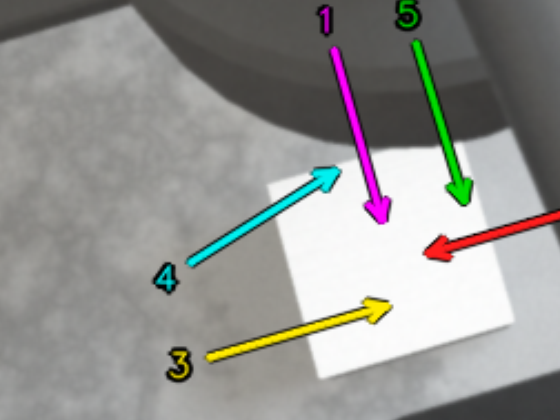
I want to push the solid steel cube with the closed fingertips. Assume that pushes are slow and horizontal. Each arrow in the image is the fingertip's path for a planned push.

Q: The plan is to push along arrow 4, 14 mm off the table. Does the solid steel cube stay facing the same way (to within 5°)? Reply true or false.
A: false
